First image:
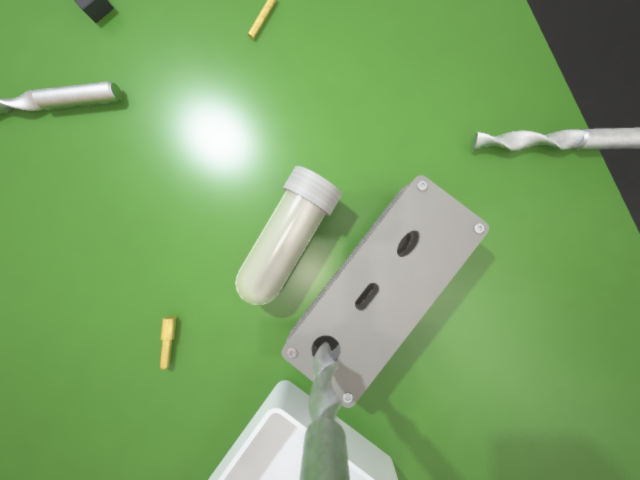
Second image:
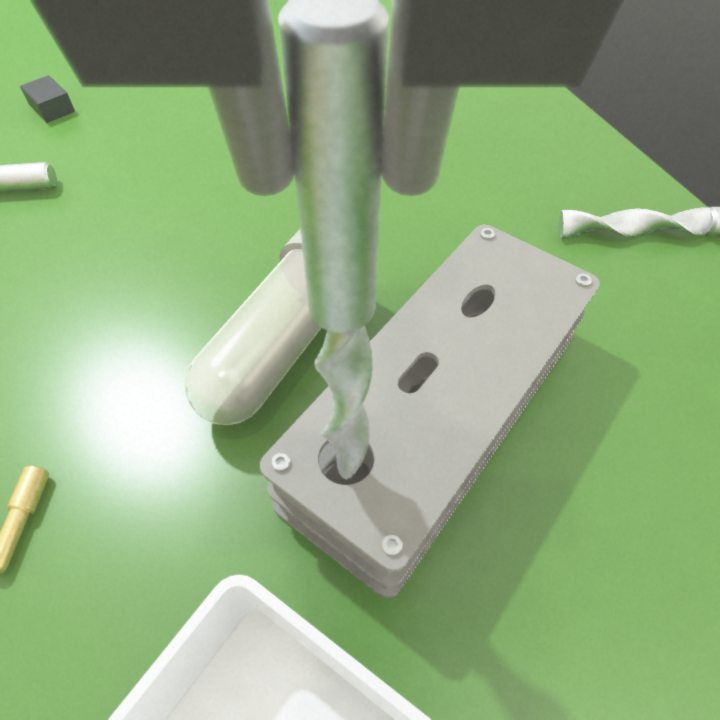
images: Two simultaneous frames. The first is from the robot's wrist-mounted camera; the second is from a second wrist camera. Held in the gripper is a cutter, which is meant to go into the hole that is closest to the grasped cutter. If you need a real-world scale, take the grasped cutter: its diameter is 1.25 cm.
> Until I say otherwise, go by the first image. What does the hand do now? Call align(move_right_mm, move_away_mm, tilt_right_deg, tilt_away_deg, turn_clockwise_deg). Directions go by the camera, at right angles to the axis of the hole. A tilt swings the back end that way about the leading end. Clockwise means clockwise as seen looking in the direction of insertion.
align(-0.1, -1.1, 0, 0, 0)
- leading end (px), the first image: (326, 353)
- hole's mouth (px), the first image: (325, 350)
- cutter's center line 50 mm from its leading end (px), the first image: (325, 407)
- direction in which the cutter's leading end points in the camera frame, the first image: [0.03, 0.03, 1.00]
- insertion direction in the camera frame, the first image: [0.03, 0.03, 1.00]
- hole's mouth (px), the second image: (346, 458)
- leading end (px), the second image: (346, 458)
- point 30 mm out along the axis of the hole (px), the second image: (344, 405)
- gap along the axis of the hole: 2.1 mm
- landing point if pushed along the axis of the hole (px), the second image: (346, 461)
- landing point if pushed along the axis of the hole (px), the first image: (326, 352)
